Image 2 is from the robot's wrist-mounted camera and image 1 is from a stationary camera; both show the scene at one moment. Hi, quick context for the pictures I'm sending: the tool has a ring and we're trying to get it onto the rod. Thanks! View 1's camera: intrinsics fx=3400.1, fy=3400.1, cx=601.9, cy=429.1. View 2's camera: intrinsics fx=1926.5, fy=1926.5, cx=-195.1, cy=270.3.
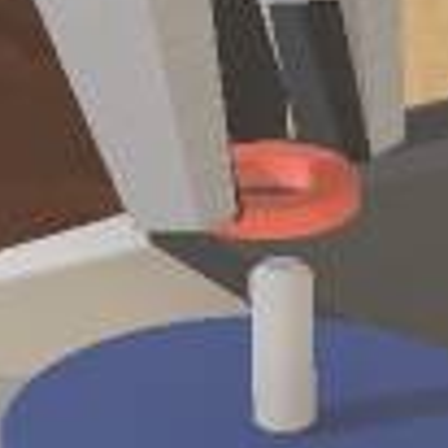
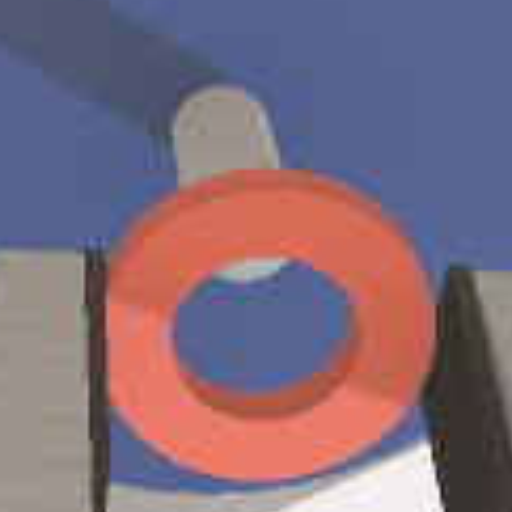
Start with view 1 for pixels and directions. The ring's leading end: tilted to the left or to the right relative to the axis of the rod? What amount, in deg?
0°

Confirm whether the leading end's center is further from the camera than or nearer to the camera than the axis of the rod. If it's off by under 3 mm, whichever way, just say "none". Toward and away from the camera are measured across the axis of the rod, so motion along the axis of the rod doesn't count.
none
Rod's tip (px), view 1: (281, 264)
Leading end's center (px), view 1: (267, 204)
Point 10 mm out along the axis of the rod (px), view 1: (280, 200)
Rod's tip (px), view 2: (245, 243)
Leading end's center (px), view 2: (258, 314)
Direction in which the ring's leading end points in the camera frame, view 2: [0.10, -0.45, 0.89]
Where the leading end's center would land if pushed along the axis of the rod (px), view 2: (247, 265)
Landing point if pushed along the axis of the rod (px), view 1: (269, 261)
